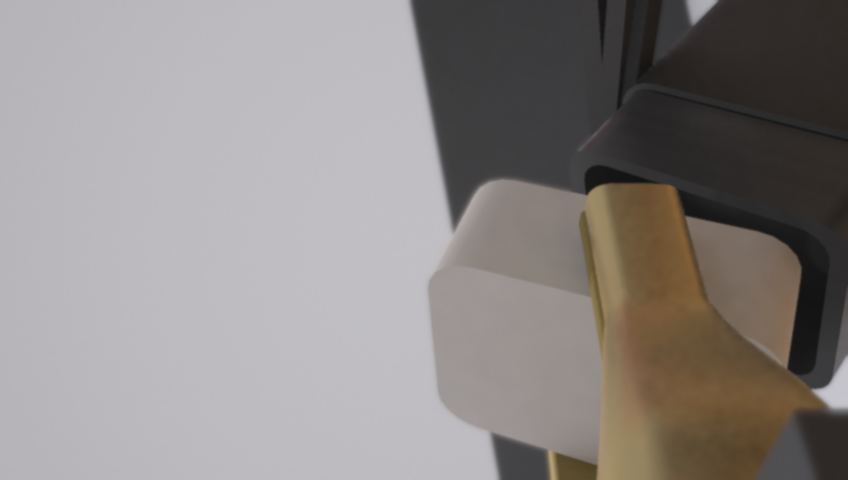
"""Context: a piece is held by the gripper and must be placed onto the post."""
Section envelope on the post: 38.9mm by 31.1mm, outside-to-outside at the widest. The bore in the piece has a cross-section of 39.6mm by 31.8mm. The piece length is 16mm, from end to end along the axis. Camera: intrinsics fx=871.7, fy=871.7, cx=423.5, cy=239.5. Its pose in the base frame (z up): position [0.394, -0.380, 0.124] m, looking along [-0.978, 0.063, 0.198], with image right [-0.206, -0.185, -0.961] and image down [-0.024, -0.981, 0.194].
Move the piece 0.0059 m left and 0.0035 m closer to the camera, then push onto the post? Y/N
No. That move goes the wrong way. Tilt the piece's back end 16 deg left and 9 deg farther from the camera, pivoting on its leading end. Roll it 8 deg counterclockwise, as seen from its back end. Shift the piece 0.0059 m right and 0.0035 m closer to the camera. Then push it straight on.

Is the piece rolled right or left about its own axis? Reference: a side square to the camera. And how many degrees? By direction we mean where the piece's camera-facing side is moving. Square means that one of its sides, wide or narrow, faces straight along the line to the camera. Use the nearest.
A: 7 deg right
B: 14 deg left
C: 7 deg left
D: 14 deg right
C

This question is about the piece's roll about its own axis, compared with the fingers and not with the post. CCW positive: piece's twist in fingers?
+4°

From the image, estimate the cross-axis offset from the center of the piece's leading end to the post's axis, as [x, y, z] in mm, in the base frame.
[3.2, -3.0, -5.3]

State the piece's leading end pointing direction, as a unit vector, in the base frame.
[-0.68, 0.63, -0.37]

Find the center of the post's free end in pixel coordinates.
[696, 270]

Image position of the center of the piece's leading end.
[619, 294]

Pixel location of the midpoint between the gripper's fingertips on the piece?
[599, 314]

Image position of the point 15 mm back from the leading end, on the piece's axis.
[591, 379]

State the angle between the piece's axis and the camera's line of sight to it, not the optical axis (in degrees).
49 deg

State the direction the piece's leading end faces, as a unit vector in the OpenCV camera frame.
[0.38, -0.68, 0.63]

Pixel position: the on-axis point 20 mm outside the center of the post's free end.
[617, 369]

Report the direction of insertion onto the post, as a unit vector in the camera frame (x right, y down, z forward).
[0.64, -0.61, 0.46]

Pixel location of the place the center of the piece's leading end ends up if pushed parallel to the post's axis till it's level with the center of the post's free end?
[651, 256]
